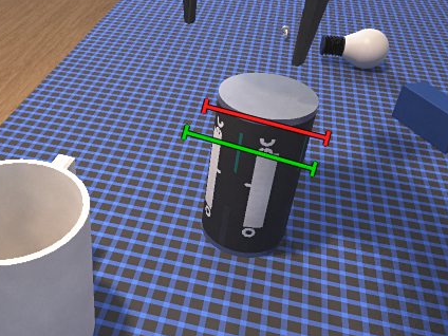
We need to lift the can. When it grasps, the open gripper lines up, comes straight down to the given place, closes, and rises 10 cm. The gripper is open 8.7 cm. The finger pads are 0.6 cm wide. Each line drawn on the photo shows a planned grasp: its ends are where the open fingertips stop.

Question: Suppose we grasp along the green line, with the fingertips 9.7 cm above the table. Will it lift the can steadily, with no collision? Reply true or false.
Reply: false
